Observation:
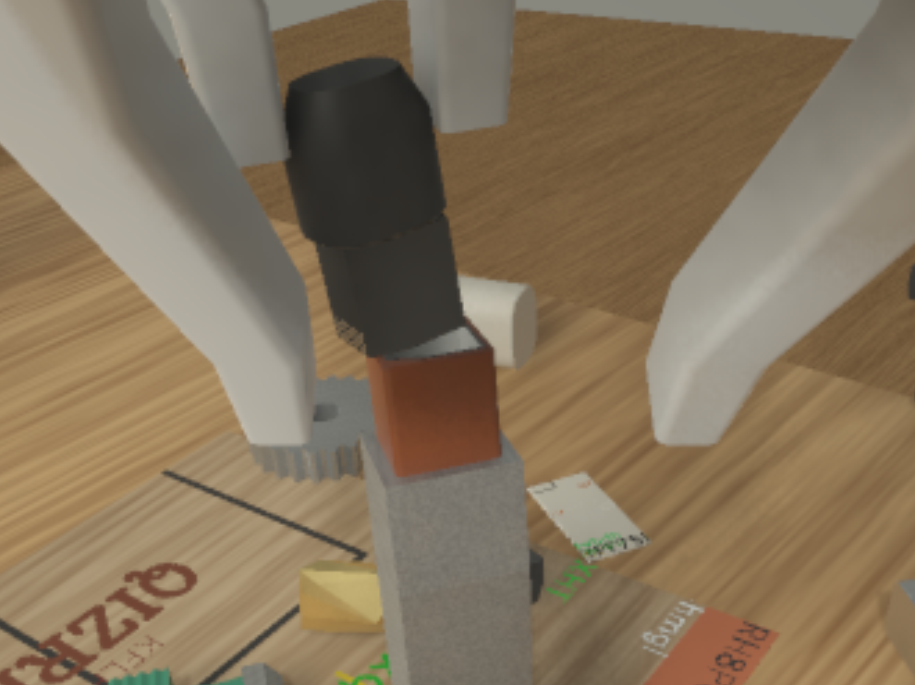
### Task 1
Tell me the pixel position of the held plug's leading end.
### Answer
[397, 329]
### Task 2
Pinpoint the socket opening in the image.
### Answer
[426, 340]
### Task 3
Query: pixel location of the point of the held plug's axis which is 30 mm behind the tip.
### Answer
[353, 123]
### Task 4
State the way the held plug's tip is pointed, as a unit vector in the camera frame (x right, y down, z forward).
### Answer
[0.18, 0.79, 0.58]
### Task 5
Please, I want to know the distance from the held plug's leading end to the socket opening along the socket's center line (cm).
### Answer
1.14 cm
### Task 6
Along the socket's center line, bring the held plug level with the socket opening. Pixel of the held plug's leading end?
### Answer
[405, 400]
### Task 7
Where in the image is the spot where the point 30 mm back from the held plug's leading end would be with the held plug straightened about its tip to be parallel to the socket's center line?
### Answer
[371, 115]
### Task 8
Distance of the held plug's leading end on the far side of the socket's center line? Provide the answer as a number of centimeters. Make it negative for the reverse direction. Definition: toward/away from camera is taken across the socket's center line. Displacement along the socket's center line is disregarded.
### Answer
-2.51
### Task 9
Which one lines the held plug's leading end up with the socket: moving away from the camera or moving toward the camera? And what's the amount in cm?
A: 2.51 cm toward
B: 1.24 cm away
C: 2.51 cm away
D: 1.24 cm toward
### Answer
C
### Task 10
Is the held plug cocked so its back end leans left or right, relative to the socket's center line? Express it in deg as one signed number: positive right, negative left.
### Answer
-5
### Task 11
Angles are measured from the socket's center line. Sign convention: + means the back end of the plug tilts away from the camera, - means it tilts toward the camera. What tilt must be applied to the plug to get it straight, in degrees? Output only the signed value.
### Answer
+5
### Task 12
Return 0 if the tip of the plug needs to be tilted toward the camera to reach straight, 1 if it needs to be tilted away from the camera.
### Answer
0
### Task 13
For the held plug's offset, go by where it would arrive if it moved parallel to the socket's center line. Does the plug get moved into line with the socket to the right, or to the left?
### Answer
right
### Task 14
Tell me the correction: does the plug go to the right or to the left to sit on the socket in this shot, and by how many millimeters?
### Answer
To the right, 4.4 millimeters
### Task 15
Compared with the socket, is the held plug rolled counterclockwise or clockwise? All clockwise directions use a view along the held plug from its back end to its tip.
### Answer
counterclockwise
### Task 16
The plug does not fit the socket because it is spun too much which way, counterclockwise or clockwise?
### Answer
counterclockwise
